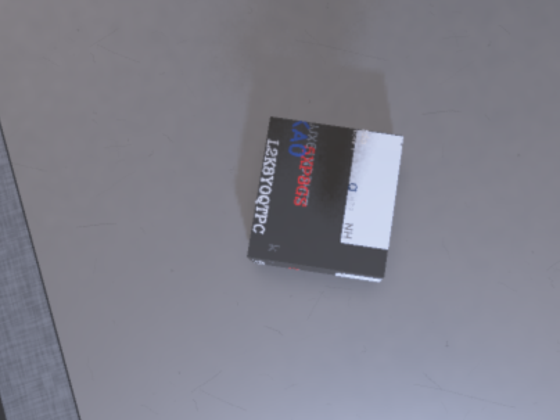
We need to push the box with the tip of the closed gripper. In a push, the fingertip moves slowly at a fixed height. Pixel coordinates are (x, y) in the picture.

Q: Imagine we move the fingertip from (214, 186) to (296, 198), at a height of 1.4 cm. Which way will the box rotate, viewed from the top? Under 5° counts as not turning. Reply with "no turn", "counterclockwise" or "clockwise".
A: no turn
